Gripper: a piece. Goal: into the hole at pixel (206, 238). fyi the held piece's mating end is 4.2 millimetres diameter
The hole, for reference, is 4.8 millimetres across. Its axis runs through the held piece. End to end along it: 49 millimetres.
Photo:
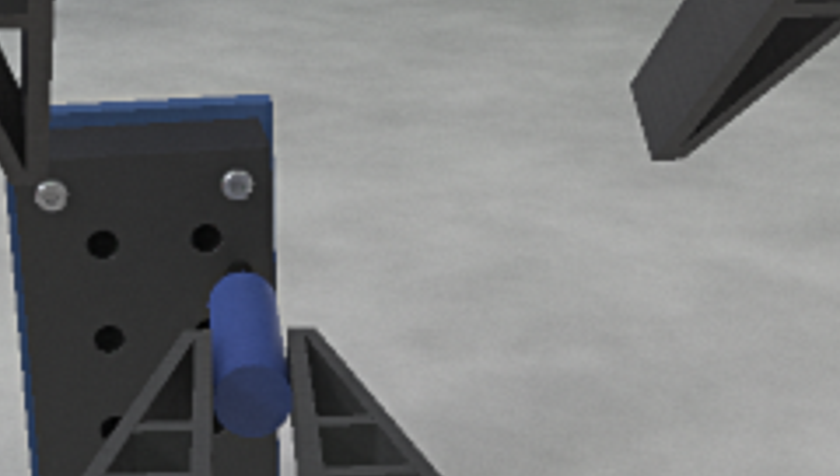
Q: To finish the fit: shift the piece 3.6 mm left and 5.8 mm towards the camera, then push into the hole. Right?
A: Not yet. Swing the piece's back end 3° right and 3° away from the camera, pivoting on its tip. Then make that move, and push it straight in.

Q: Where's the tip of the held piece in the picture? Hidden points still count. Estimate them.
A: (239, 271)

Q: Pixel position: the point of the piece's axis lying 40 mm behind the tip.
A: (250, 373)

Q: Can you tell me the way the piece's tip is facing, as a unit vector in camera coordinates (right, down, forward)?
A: [-0.05, -0.32, 0.95]

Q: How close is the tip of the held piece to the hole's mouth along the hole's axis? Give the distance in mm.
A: 2.4 mm

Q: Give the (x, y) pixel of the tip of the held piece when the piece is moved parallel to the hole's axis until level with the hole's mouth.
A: (237, 265)
